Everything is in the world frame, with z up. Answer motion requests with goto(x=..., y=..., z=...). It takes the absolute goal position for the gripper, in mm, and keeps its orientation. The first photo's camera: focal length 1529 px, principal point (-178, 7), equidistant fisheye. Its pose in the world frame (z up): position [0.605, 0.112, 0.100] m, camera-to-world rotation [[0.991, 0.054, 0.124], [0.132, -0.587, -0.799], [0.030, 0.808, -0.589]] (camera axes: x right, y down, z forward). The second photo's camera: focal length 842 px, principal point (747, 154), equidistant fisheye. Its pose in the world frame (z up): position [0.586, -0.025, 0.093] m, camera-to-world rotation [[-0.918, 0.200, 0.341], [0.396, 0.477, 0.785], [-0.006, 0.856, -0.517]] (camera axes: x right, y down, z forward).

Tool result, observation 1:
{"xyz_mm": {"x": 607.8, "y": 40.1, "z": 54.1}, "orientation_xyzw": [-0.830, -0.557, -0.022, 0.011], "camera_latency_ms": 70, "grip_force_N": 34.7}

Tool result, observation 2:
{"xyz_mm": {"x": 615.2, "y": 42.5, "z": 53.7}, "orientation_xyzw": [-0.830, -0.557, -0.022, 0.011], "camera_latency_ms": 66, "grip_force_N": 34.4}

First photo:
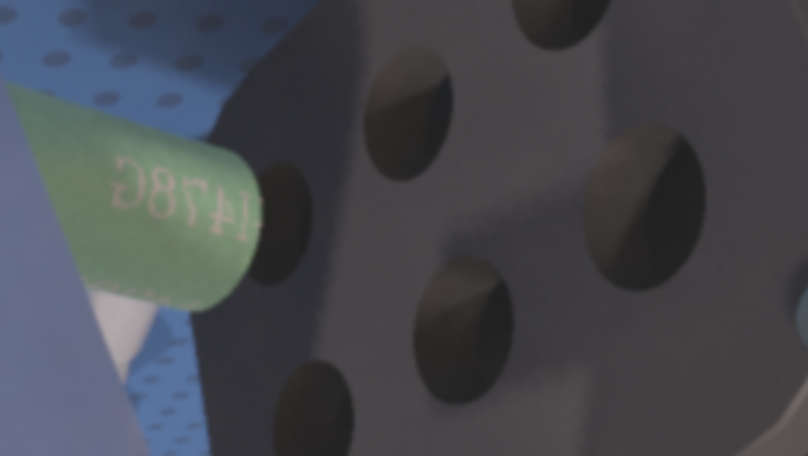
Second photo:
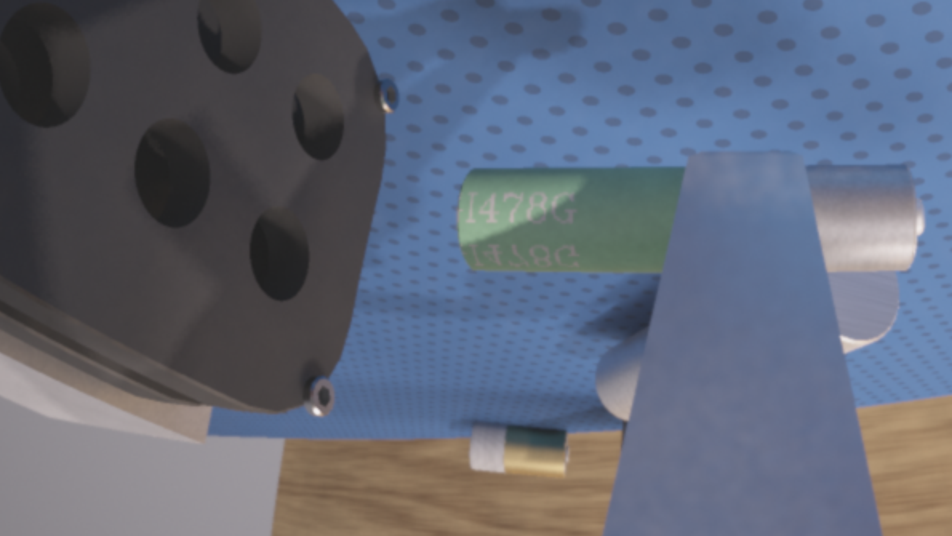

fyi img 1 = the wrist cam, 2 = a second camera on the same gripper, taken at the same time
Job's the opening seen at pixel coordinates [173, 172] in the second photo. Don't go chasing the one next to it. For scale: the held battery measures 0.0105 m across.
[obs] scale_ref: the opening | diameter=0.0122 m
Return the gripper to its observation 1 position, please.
goto(x=607.8, y=40.1, z=54.1)

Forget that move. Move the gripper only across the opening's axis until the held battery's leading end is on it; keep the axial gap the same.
goto(x=612.4, y=30.4, z=52.2)

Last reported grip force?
34.4 N
